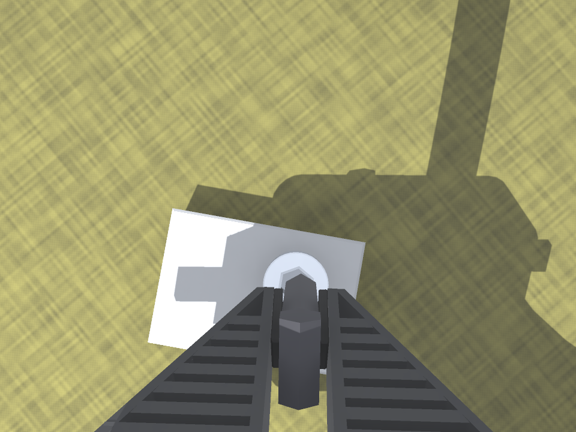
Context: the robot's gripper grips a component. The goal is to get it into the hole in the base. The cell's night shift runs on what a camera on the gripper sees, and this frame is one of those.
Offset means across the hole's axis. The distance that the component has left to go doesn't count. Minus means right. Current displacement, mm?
-1.3 mm
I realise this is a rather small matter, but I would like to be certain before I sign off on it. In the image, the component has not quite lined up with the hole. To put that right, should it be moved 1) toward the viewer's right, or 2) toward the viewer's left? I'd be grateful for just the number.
2
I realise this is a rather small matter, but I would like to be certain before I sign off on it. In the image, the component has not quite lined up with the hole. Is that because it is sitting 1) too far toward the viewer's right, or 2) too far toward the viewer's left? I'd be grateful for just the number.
1
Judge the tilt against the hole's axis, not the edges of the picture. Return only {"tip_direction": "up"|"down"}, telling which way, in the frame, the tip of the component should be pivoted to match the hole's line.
{"tip_direction": "down"}
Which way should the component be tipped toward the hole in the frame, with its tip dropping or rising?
dropping
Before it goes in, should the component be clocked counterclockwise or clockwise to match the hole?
clockwise
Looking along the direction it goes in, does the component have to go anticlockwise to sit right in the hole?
No
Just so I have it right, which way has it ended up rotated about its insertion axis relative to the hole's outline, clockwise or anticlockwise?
Anticlockwise
